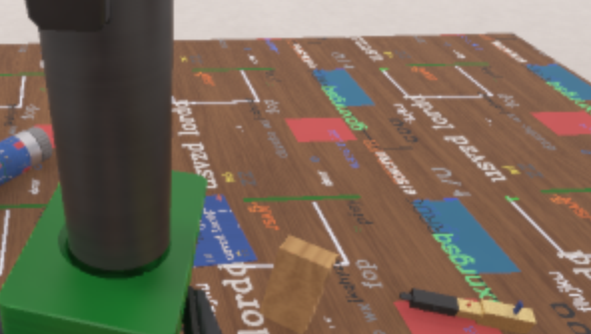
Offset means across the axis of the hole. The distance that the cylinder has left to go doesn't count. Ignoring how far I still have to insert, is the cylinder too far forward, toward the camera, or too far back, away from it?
It's too far forward.

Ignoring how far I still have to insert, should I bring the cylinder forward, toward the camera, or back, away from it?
I should bring it back.

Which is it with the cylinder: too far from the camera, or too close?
Too close to the camera, 4 mm.

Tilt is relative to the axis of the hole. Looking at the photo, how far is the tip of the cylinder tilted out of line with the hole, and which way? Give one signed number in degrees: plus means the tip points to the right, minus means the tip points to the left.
5°

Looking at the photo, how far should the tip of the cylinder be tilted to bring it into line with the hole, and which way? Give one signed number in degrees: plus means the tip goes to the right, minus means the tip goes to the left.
-5°

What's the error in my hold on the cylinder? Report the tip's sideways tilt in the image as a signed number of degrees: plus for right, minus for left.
5°

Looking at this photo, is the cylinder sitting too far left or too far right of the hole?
It's sitting too far right.

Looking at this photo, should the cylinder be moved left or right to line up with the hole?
It should be moved left.

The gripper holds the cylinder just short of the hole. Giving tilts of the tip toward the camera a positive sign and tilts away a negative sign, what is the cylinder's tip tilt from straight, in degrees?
+3°

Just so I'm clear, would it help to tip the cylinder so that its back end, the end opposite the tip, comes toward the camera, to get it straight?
Yes

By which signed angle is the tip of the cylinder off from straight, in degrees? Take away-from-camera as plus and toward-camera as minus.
-3°
